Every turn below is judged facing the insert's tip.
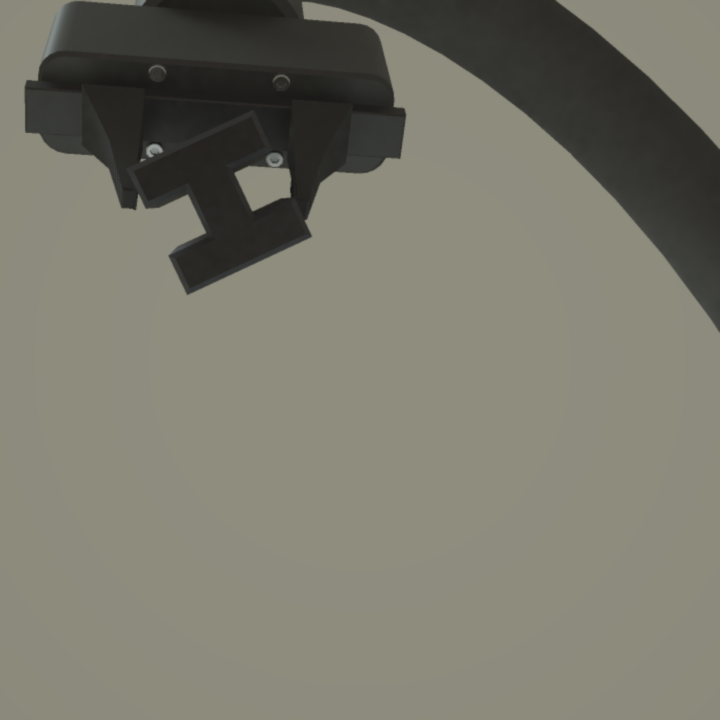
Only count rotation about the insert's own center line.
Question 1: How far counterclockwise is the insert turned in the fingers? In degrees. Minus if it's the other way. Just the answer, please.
+28
